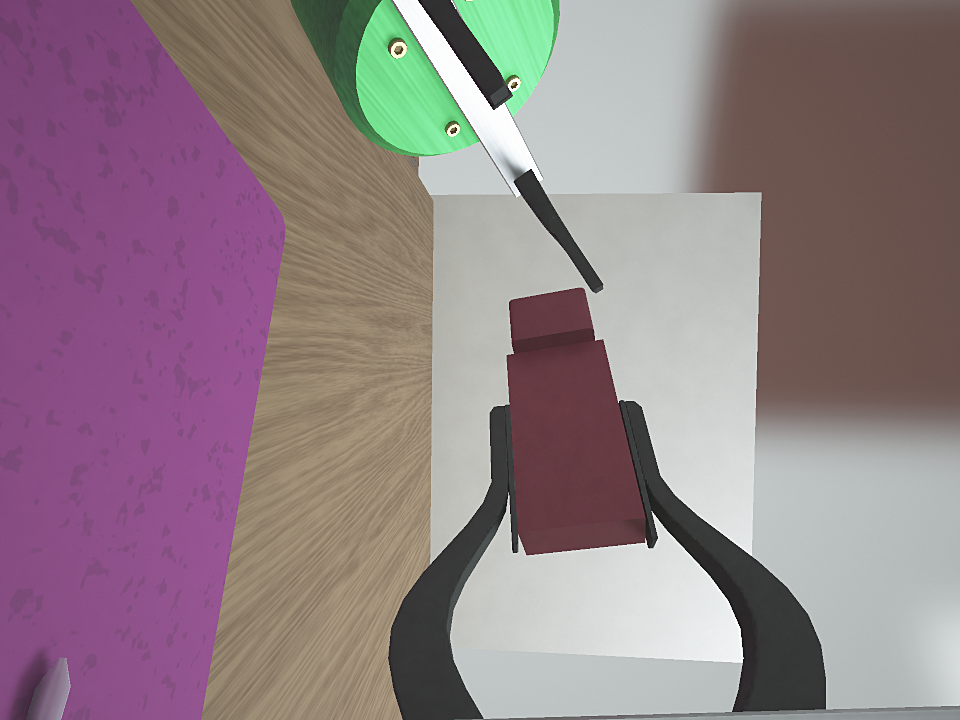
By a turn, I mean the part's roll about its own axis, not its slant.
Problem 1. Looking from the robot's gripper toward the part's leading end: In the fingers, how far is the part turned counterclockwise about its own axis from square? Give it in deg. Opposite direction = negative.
10

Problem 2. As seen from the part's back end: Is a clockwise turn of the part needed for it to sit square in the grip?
yes

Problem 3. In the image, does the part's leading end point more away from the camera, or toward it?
away
